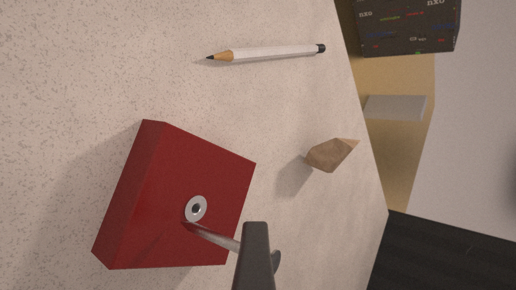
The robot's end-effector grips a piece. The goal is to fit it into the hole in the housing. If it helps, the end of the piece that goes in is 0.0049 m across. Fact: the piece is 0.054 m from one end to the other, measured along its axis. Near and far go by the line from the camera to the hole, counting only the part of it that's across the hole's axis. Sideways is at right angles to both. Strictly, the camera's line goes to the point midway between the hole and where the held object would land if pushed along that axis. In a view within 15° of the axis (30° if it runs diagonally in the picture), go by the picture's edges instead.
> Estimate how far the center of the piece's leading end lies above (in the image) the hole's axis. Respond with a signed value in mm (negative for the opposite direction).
-9.3
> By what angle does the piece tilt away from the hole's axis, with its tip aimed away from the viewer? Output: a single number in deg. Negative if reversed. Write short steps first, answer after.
Tip at [180, 222]
50 mm back along its center line: [265, 259]
If it were straight, that would be at [256, 261]
The difference has a component of 8.3 px away from the viewer
At about 1.32 px/mm, that's 8.3 / 1.32 = 6.3 mm
Its back end leans asin(6.3 / 50) = 7° that way, so its tip points toward the viewer
=> -7
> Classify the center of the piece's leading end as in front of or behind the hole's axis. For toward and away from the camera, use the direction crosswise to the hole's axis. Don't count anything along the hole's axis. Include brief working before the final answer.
Tip at [180, 222], hole at [196, 208]
Gap along the axis ≈ 2.7 mm
Pushed straight in, it lands at [177, 220]
Its miss has a component of 11.0 px toward the viewer
Scale that way ≈ 1.43 px/mm
Offset = 11.0 / 1.43 = 7.7 mm
=> in front
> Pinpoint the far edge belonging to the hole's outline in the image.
[199, 210]
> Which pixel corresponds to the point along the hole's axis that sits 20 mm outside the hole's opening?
[221, 219]
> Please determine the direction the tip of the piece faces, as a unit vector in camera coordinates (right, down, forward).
[-0.84, -0.16, 0.52]
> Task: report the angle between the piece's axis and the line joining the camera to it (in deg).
48
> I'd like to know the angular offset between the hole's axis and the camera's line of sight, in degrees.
43
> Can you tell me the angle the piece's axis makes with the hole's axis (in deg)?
8
